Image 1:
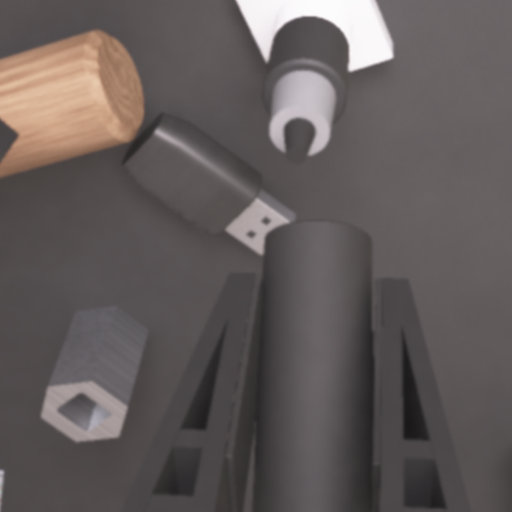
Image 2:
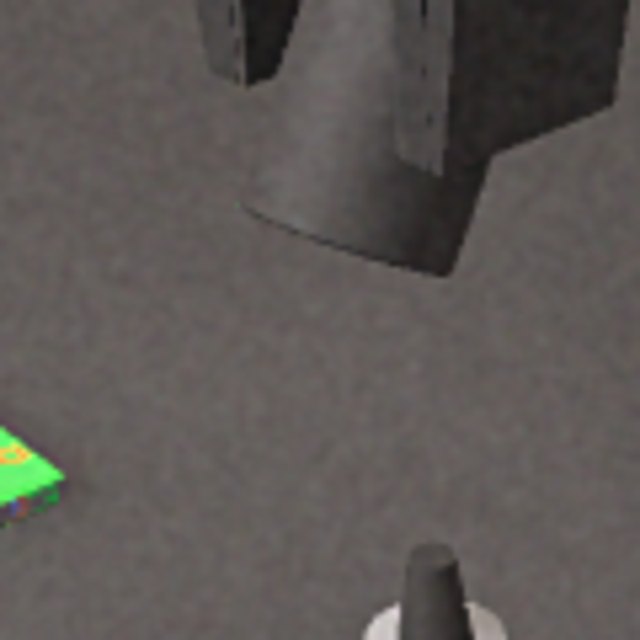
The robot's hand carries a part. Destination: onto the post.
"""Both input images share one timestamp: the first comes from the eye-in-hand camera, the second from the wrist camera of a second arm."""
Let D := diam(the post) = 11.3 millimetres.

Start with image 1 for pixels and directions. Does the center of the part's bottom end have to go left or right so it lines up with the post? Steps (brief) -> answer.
Leading end at (318,239), post at (296,155)
Gap along the axis ≈ 24.2 mm
Pushed straight on, it lands at (326,144)
Its miss has a component of 29.0 px right
Scale that way ≈ 6.18 px/mm
Offset = 29.0 / 6.18 = 4.7 mm
=> Left

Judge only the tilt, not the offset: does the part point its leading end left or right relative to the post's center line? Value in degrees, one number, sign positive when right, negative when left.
-5

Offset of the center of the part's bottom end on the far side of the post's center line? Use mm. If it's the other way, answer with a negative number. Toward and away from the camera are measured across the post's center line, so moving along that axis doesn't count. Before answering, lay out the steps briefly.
Image 1: leading end at (318,239), post at (296,155)
Image 2: leading end at (344,239), post at (431,555)
Let g be the gap along the axis, d the offset away from image 1's camera, and s the offset to the right in image 1
s ≈ 4.7 mm
In image 1 it looks 11.3 mm out along the axis: 0.57 g + 0.82 d - 0.02 s = 11.3
In image 2 it looks 21.2 mm out along the axis: 0.83 g + 0.32 d + 0.46 s = 21.2
Solving: g = 24.0 mm, d = -2.8 mm
=> -2.8

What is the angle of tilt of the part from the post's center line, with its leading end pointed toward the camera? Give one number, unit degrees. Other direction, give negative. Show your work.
If it were straight, the part would be seen about 39° from end-on
It's seen about 69° from end-on
Its back end leans 69 - 39 = 30° away from the camera, so its leading end points toward the camera
=> 30

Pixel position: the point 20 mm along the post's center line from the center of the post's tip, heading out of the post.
(285,233)

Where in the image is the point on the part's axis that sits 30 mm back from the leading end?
(313,459)

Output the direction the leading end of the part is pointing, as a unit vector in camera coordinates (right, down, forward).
[0.02, -0.88, 0.47]

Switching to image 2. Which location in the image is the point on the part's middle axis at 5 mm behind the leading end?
(367,169)

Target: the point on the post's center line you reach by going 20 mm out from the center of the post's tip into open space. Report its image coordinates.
(422,307)

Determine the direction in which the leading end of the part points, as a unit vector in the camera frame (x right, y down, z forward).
[-0.32, 0.94, 0.11]

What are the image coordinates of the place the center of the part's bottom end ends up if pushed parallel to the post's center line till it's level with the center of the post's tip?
(360,540)

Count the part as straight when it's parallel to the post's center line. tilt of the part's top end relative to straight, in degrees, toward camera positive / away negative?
-21°

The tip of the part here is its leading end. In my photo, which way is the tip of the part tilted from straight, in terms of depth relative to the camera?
Toward the camera

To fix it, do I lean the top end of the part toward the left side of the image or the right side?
Left side

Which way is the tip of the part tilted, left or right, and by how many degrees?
Left, 21 degrees
